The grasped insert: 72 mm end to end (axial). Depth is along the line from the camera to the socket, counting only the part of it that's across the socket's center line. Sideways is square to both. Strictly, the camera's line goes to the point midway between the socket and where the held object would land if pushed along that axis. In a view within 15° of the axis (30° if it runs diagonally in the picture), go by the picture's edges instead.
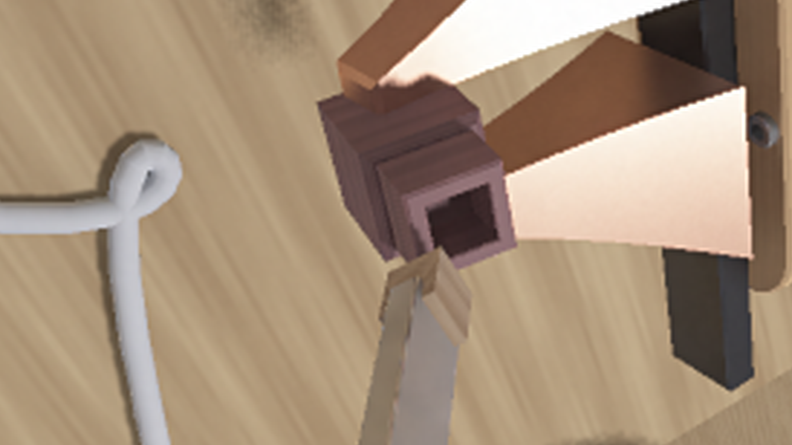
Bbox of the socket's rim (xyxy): [425, 183, 499, 263]
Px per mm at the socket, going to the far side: 7.5
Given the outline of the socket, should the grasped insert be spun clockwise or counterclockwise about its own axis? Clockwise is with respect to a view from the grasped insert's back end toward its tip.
Clockwise
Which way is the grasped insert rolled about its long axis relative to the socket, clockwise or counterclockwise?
Counterclockwise
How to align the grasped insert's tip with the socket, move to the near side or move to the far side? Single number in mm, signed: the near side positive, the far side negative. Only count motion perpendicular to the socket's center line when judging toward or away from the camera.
1.2
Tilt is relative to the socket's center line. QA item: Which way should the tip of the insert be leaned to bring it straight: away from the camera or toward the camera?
The tip should be leaned 17° toward the camera.
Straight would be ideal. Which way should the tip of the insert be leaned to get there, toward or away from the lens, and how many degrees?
Toward the lens, 17°
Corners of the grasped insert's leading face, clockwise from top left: [388, 270], [441, 244], [472, 292], [420, 317]
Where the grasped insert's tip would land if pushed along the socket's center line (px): [421, 269]
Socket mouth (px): [463, 224]
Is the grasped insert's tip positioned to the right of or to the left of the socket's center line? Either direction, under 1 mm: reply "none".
Left
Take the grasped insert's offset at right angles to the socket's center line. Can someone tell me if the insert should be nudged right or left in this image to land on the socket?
It should be nudged right.
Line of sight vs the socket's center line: 37°
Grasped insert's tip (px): [430, 281]
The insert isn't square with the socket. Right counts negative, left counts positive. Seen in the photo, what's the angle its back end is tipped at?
20°
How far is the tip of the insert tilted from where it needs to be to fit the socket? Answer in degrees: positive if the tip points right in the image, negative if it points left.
+20°
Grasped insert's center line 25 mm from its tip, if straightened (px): [531, 412]
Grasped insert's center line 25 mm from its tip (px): [409, 415]
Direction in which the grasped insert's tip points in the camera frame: [0.01, -0.52, 0.85]
